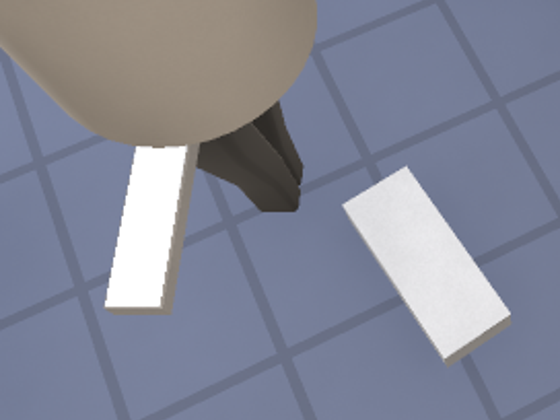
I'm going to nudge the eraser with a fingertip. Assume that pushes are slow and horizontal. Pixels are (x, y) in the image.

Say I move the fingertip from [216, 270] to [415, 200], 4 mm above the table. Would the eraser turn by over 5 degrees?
Yes.

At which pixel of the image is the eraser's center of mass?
[426, 264]

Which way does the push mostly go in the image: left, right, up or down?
right
